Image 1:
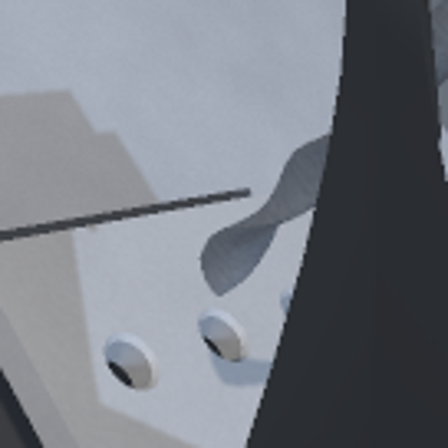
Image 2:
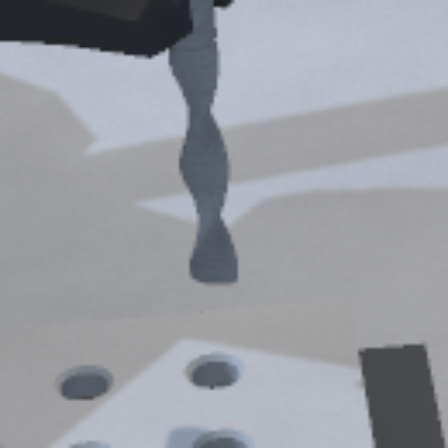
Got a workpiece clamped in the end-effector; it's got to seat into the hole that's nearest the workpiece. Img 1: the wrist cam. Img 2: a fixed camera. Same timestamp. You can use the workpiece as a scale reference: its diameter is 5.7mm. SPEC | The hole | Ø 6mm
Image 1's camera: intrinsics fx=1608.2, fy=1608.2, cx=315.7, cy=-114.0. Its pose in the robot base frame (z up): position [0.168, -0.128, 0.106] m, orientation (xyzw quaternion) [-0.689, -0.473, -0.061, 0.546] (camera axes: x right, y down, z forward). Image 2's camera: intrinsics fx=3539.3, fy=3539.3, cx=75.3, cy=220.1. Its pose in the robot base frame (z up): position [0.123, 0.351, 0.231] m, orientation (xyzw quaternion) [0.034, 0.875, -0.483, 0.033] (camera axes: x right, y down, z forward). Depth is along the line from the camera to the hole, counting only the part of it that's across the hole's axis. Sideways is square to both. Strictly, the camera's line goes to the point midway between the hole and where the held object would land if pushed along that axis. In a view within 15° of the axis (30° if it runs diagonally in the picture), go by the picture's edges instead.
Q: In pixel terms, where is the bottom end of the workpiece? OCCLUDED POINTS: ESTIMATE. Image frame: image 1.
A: [211, 274]
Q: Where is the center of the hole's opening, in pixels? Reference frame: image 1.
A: [132, 361]
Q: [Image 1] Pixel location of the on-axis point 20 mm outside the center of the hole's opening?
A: [240, 249]
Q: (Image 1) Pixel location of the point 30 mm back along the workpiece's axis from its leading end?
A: [391, 93]
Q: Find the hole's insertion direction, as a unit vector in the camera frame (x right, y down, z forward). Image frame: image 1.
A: [-0.60, 0.69, 0.40]
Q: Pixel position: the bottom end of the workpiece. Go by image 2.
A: [214, 278]
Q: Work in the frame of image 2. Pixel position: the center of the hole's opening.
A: [214, 370]
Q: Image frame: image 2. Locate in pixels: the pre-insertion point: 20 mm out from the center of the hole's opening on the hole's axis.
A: [202, 230]
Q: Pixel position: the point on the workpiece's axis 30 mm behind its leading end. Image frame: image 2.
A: [193, 58]
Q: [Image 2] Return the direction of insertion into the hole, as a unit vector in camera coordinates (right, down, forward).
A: [0.09, 0.84, 0.53]
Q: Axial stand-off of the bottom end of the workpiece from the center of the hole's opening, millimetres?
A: 14.1 mm
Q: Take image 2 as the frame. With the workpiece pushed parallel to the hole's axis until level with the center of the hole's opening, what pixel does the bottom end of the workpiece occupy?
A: [223, 377]
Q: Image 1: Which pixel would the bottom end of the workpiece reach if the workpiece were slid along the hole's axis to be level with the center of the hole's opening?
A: [137, 351]
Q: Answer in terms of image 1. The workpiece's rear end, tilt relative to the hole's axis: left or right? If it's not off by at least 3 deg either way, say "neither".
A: neither
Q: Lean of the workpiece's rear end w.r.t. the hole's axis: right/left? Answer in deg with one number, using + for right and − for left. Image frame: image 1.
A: 1
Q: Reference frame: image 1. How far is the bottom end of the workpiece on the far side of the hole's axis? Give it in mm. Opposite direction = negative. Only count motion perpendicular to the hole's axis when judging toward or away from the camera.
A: 1.7
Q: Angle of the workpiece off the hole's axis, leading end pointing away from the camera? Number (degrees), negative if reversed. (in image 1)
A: -1
